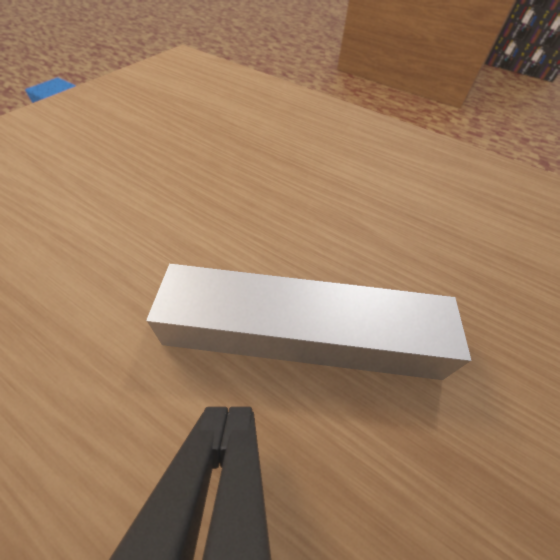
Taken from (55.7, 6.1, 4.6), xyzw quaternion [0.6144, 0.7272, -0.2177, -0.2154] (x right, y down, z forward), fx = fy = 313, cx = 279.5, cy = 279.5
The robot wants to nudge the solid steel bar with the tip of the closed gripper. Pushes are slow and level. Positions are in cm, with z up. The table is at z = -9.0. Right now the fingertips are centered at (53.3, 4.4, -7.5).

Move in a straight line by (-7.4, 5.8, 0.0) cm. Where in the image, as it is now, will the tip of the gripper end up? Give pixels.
(380, 276)

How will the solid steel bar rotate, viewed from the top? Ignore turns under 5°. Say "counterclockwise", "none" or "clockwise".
counterclockwise

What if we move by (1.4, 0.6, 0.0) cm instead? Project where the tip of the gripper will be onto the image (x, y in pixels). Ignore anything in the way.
(236, 461)

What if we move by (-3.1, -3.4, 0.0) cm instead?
(169, 325)
